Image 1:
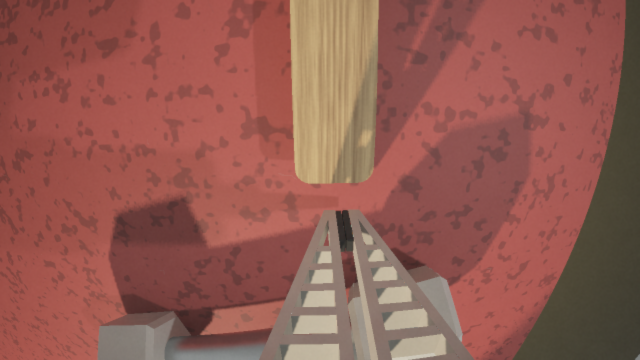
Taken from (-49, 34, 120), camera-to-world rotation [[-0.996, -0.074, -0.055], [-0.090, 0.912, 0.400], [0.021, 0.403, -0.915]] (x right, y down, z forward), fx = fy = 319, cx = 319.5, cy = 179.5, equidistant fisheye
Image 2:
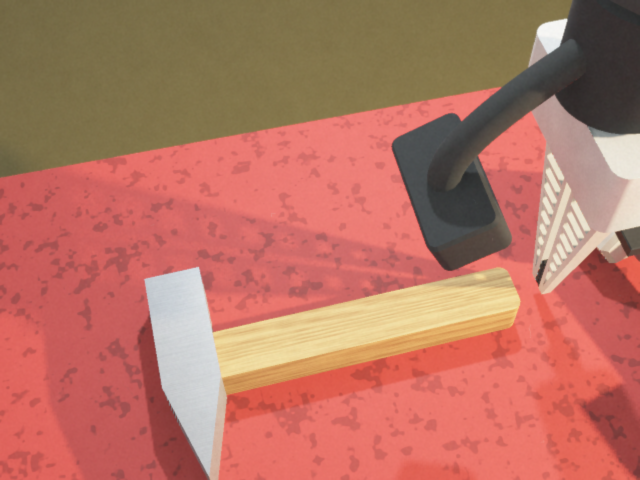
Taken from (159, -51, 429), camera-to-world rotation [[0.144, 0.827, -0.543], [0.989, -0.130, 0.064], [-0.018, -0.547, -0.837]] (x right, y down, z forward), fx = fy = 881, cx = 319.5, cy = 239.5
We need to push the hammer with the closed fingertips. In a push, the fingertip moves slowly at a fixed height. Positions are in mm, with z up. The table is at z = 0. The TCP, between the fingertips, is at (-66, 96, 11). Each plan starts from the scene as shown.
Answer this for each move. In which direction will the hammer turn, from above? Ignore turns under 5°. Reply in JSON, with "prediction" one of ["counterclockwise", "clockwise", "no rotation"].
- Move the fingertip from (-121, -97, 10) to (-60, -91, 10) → {"prediction": "no rotation"}
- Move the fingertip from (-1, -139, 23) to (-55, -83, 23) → {"prediction": "no rotation"}
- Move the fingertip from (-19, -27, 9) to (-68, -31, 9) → {"prediction": "counterclockwise"}
